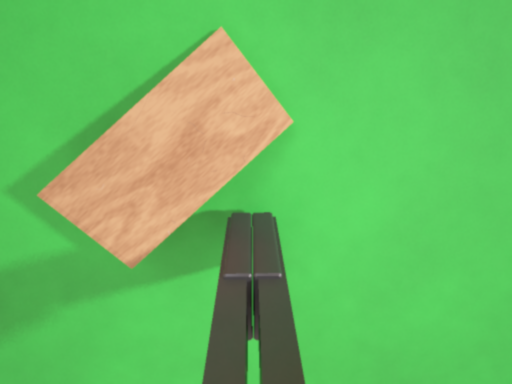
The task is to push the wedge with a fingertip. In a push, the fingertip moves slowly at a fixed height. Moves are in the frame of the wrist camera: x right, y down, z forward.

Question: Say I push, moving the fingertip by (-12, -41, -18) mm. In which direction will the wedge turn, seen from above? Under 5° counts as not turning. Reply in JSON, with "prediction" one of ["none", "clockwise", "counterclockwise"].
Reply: {"prediction": "counterclockwise"}

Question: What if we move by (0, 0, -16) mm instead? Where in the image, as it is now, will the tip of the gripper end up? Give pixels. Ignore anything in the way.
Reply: (251, 247)
